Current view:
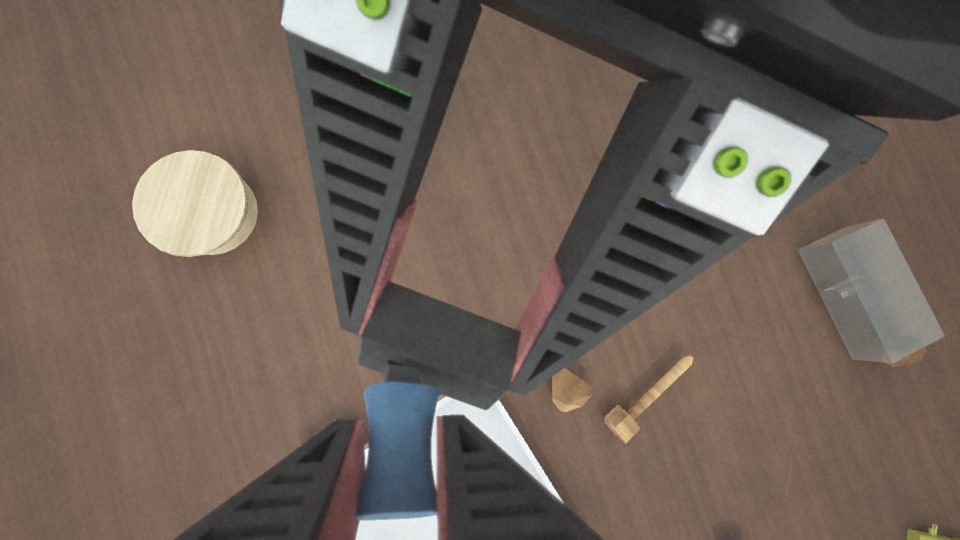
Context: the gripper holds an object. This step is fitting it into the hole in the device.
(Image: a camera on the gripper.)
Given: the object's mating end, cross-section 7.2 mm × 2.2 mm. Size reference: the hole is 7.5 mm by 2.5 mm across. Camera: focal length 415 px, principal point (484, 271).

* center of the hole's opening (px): (403, 367)
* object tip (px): (403, 368)
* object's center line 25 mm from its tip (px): (398, 497)
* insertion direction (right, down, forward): [0.23, -0.76, 0.61]
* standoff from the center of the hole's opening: 1.3 mm
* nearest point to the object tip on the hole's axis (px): (401, 372)
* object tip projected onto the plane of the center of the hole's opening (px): (405, 363)
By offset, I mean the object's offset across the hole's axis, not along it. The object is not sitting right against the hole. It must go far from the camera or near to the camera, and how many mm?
Far from the camera, by 2.9 mm.
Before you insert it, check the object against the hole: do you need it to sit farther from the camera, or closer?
Farther
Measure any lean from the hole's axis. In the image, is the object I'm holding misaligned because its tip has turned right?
No
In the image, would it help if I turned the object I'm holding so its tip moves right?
Yes
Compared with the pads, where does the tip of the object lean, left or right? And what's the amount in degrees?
0 deg
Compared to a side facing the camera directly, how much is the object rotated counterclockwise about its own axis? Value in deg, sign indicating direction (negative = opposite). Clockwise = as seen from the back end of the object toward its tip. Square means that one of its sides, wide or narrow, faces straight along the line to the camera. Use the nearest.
-19
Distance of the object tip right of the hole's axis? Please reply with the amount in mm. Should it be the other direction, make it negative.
0.0
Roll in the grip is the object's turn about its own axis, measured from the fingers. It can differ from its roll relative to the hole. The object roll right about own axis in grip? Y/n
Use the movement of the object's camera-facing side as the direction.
yes
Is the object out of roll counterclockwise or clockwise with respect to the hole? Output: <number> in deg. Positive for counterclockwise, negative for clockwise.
-11
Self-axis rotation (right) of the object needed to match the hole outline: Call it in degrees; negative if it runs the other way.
-11
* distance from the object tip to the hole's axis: 2.9 mm
